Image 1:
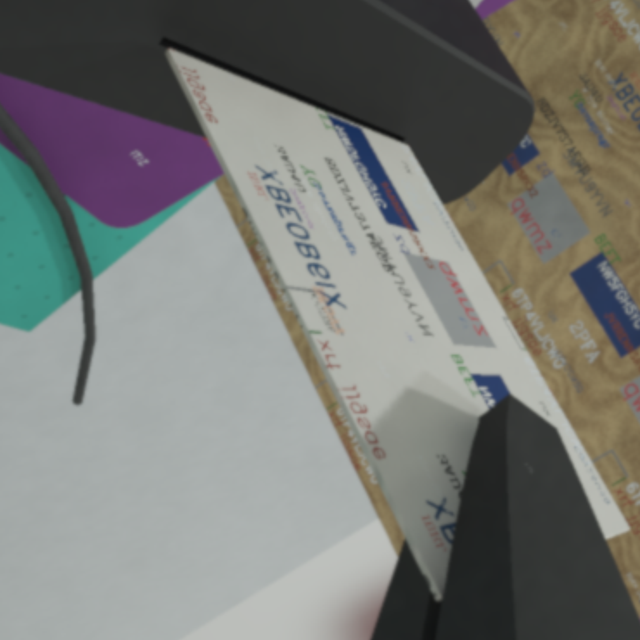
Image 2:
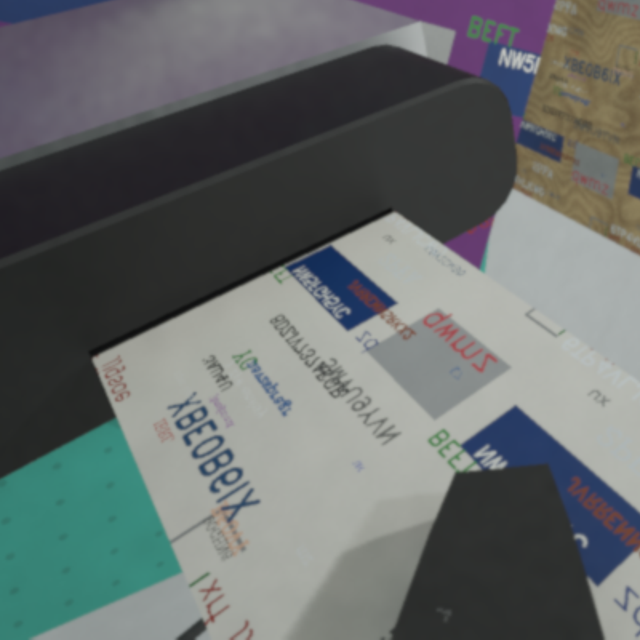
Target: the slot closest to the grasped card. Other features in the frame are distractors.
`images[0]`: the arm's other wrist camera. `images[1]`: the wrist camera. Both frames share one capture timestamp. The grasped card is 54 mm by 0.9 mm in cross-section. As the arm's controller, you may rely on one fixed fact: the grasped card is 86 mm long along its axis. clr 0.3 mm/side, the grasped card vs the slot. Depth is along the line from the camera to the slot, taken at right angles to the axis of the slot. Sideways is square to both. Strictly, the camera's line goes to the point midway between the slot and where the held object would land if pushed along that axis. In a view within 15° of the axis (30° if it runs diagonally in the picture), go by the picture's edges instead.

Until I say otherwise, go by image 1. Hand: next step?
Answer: It's lined up and straight, so guide it straight in.
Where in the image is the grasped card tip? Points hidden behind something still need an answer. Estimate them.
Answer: [306, 106]
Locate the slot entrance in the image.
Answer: [302, 99]
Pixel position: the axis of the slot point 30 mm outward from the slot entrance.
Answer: [378, 238]
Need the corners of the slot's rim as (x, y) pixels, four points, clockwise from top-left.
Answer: [168, 38], [402, 136], [398, 142], [164, 46]
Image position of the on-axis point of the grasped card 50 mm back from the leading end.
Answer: [438, 349]
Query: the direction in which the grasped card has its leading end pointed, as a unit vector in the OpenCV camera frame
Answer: [-0.45, -0.86, 0.25]
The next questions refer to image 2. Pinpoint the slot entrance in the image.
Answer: [258, 274]
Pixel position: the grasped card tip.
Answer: [261, 278]
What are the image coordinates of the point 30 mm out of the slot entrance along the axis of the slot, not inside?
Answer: [334, 358]
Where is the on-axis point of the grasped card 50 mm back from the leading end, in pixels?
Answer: [411, 444]
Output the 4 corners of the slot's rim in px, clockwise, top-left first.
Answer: [94, 348], [387, 208], [389, 214], [97, 355]
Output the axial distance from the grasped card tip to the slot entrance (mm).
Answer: 1.7 mm
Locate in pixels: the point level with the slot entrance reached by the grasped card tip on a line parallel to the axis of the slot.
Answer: [257, 274]
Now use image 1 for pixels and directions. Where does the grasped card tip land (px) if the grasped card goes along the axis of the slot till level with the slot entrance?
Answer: [302, 98]
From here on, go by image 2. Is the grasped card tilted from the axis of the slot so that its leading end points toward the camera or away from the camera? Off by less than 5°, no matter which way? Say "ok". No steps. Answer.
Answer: ok
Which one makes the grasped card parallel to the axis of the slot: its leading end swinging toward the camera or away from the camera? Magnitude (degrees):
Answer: 0°
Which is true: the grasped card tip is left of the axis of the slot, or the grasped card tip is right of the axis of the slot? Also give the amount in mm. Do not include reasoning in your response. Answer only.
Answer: left, 0.1 mm
